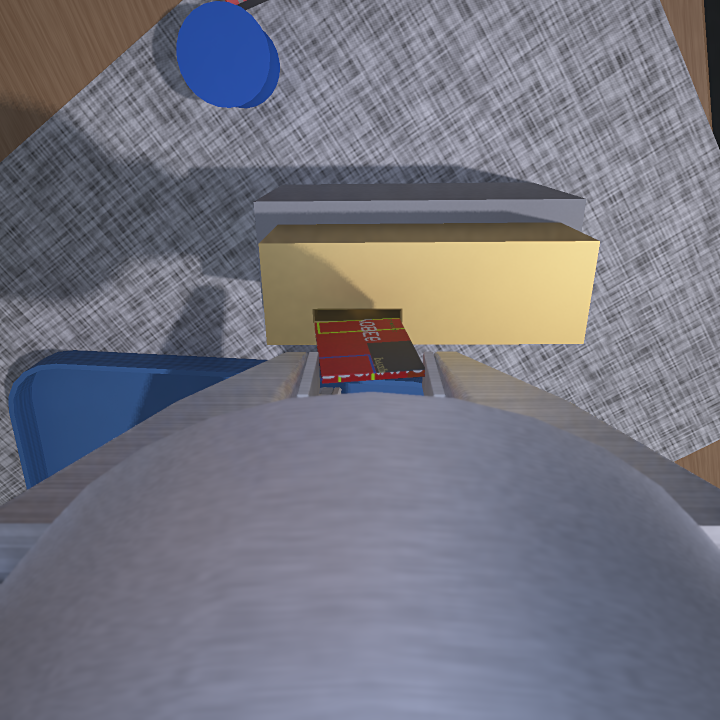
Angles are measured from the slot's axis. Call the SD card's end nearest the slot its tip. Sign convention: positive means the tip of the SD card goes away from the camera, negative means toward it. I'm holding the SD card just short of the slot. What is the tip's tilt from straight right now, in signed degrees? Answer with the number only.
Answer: -3
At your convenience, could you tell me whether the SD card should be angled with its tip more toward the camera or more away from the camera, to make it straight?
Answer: Away
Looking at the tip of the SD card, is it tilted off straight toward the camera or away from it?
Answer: Toward
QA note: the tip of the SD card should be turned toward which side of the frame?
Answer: Right
